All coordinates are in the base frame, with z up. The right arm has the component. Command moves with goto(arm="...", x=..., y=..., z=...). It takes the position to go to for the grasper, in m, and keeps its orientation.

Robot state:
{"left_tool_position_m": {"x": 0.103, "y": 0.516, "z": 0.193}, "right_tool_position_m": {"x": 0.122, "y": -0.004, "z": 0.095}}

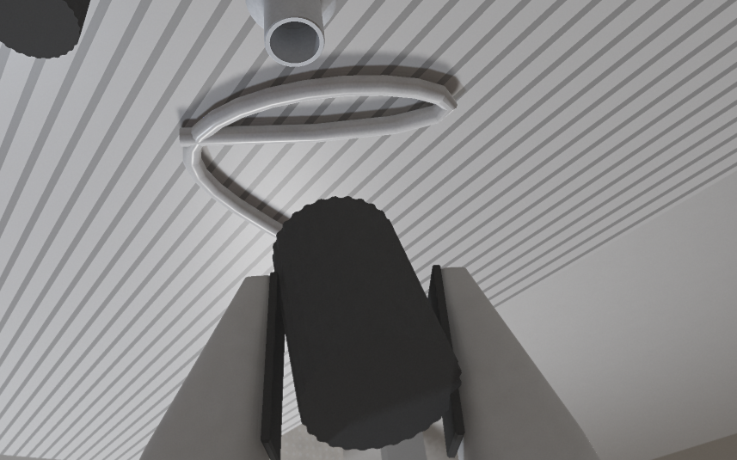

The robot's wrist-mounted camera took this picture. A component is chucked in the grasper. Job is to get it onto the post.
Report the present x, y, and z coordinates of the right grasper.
{"x": 0.122, "y": -0.004, "z": 0.095}
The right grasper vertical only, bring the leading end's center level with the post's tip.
goto(arm="right", x=0.122, y=-0.004, z=0.045)
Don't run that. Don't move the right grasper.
goto(arm="right", x=0.122, y=-0.004, z=0.095)
